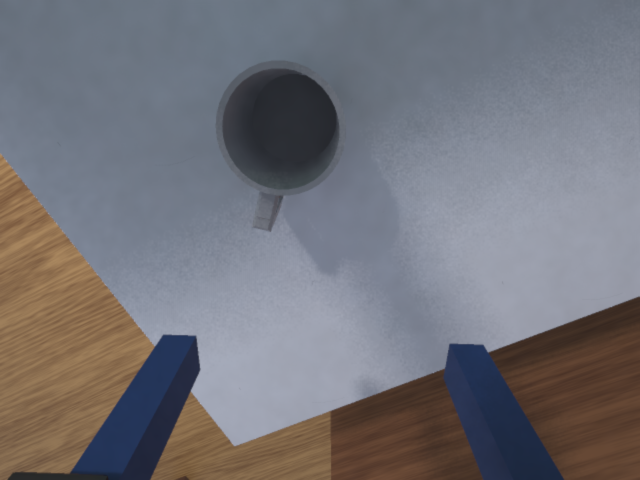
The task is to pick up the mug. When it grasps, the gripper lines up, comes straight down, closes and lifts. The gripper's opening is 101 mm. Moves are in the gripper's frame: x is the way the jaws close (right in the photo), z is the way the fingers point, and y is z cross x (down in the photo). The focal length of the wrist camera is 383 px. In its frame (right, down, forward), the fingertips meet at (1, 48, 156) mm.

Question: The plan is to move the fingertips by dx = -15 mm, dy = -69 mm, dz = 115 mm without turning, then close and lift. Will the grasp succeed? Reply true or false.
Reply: true

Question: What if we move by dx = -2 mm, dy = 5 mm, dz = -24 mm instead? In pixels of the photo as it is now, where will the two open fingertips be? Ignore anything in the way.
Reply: (172, 406) and (456, 415)

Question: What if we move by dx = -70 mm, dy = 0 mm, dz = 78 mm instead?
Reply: (123, 265) and (291, 270)
